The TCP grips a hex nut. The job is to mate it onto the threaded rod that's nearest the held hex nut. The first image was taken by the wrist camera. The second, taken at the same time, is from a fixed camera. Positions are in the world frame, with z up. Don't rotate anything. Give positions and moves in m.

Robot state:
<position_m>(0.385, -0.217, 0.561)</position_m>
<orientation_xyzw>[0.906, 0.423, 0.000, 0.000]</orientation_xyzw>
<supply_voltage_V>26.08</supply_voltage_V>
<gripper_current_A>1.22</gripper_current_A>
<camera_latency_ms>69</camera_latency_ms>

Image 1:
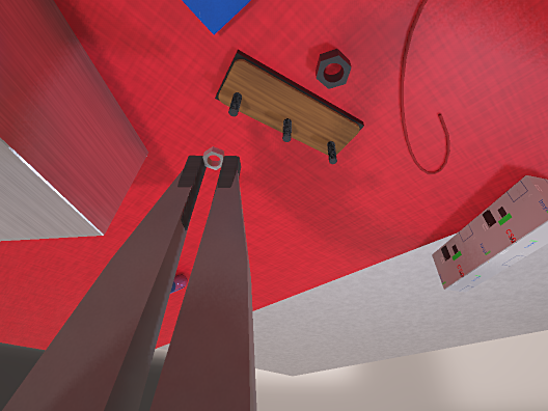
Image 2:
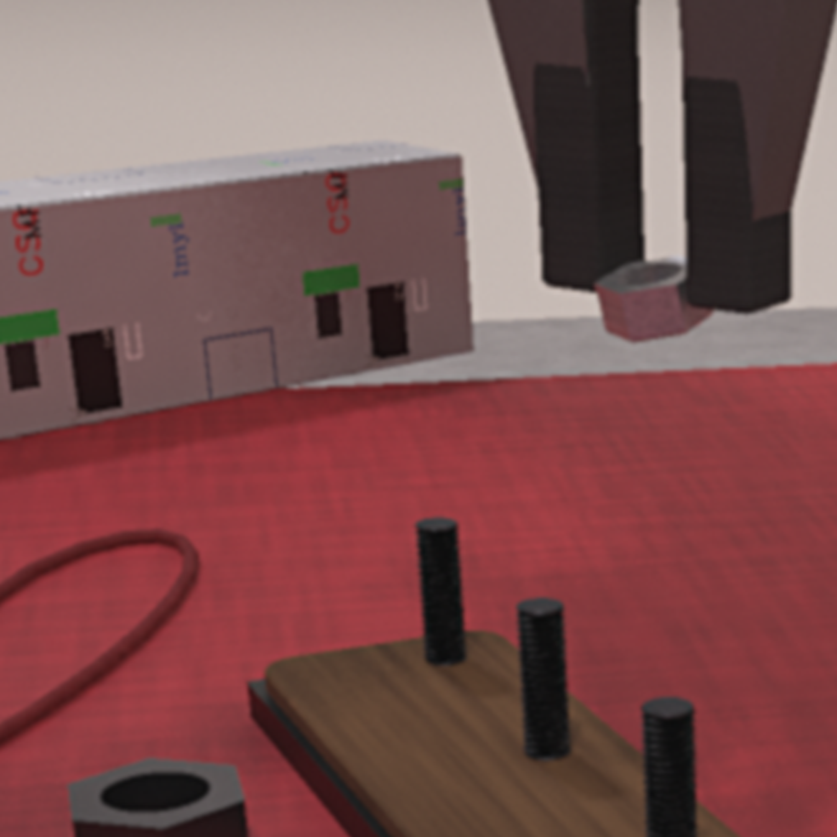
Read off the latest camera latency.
69 ms
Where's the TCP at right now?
(0.385, -0.217, 0.561)
